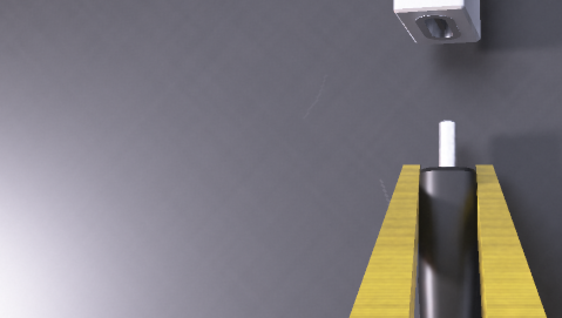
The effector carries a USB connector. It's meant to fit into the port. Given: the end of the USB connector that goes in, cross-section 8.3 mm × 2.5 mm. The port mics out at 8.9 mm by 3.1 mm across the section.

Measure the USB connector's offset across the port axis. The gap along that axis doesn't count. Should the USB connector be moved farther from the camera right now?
No
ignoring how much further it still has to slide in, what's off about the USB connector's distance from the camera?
it's too far
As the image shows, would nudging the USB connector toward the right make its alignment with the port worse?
Yes
